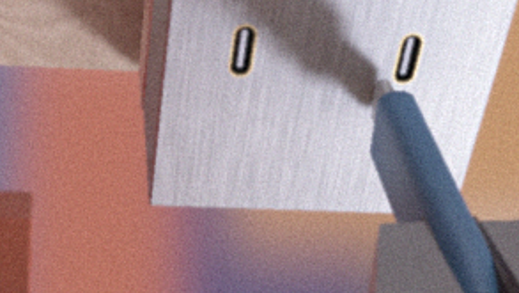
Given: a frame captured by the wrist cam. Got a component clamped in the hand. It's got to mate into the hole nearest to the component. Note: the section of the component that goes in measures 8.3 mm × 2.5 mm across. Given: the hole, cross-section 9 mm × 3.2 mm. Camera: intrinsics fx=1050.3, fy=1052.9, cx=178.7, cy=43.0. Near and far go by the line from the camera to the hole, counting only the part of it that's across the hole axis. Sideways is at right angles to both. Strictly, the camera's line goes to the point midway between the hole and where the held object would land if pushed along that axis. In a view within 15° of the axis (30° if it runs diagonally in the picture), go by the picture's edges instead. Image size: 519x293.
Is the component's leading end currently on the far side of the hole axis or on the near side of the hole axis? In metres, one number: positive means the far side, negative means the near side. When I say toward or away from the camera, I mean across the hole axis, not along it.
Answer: 0.0044
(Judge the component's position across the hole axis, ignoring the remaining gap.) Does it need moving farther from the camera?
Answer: No.
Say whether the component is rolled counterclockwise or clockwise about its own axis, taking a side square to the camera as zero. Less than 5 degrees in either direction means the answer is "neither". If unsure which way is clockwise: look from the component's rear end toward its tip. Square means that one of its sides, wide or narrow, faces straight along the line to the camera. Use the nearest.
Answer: Clockwise
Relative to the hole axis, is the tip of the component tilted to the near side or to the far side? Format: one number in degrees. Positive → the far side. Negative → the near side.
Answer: 0
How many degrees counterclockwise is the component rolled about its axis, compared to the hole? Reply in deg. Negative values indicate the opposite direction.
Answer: 3
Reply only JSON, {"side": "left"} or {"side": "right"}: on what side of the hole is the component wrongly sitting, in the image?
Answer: {"side": "left"}
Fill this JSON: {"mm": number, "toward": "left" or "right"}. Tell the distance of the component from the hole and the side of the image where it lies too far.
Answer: {"mm": 6.5, "toward": "left"}
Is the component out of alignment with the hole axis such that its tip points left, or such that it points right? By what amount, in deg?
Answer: Left, 1 degree
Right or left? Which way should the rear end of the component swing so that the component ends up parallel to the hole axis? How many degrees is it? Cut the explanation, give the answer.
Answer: Left, 1 degree
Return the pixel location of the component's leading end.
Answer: [380, 99]
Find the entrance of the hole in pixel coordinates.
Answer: [408, 59]
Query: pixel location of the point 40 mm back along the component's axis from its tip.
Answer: [456, 275]
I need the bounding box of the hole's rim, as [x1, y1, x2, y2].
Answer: [394, 34, 422, 82]
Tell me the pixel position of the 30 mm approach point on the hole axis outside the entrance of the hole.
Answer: [463, 179]
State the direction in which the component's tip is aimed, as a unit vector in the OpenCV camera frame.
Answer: [-0.08, -0.51, 0.85]
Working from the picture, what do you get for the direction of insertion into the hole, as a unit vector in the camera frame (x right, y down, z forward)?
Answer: [-0.06, -0.52, 0.85]
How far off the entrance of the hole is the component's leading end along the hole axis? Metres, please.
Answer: 0.0014 m
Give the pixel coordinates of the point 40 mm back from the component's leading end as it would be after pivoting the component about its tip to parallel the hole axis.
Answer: [450, 278]
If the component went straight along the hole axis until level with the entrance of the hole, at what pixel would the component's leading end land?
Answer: [378, 95]
